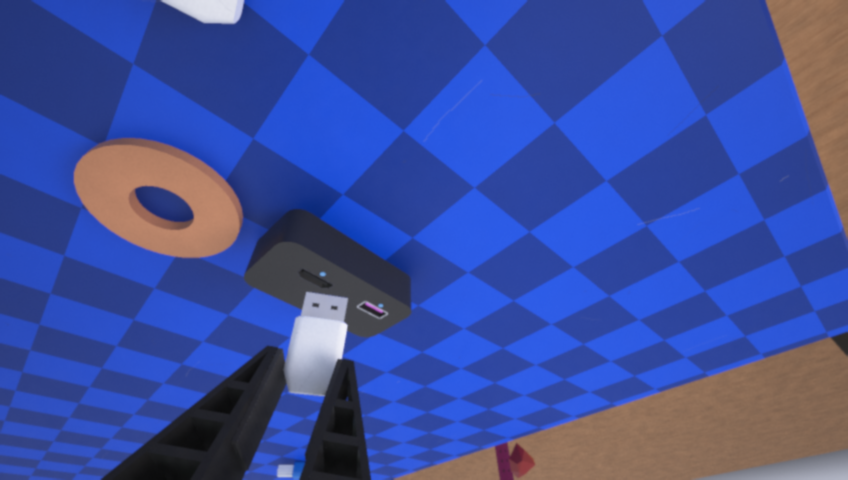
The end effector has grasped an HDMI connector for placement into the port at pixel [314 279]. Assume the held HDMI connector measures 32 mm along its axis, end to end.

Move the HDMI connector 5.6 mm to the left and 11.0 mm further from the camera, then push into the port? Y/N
No. Tilt the HDMI connector's rear end 18 degrees nearer to the camera, pivoting on its leading end. Twist it 32 degrees clockwise, as seen from its rear end. Then make that move, and push it straight in.
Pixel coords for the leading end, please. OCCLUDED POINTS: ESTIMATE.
(327, 296)
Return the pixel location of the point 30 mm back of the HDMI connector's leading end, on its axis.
(308, 388)
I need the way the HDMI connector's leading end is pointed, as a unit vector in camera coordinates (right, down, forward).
[0.08, -0.89, 0.45]
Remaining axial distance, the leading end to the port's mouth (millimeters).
14.8 mm
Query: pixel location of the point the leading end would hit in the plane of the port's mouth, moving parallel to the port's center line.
(333, 264)
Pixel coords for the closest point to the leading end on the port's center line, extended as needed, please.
(307, 311)
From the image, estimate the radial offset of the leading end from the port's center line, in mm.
12.3 mm
